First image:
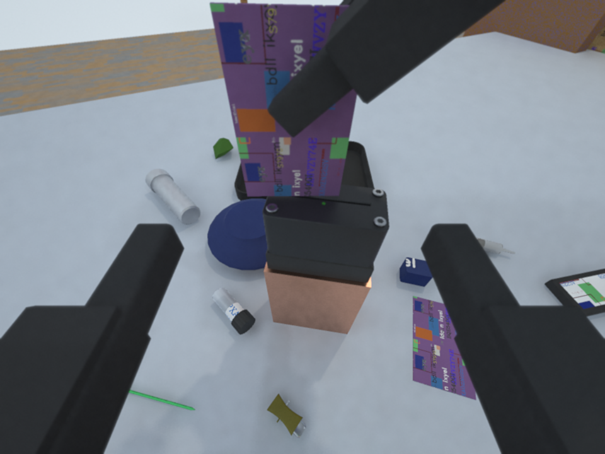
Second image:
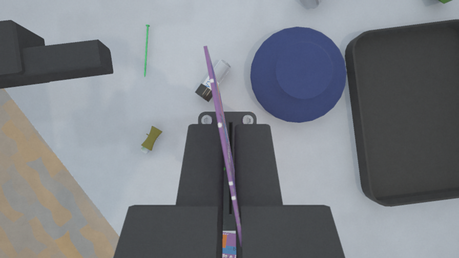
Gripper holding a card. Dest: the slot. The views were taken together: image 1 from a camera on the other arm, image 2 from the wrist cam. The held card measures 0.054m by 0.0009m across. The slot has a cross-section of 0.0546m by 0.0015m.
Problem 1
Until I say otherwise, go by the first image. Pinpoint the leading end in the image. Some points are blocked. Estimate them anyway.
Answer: (293, 195)

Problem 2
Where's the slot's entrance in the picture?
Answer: (324, 199)

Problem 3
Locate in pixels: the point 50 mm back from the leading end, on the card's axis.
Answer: (292, 112)

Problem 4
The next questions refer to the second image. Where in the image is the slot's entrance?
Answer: (230, 168)

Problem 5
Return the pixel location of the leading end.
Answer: (227, 137)

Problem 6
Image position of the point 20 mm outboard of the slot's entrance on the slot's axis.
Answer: (230, 175)

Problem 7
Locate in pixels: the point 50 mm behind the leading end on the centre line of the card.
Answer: (226, 144)

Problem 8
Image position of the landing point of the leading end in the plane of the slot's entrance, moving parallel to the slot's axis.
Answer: (227, 137)

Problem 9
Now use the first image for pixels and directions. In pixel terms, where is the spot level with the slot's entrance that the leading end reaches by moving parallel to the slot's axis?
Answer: (293, 197)

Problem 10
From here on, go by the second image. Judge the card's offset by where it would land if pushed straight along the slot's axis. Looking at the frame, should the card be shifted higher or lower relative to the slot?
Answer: Lower

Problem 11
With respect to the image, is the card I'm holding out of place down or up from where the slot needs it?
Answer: up

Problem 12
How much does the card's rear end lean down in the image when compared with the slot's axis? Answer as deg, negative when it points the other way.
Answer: 0.0

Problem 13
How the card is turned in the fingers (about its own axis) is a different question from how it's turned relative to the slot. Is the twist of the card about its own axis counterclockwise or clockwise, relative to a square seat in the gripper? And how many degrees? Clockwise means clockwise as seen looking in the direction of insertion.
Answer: counterclockwise, 10.5 degrees

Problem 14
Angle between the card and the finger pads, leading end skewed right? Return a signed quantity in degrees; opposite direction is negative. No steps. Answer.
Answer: 0.0

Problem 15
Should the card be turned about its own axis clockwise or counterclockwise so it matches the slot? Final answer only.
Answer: clockwise

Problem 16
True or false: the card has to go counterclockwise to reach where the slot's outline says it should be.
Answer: False.
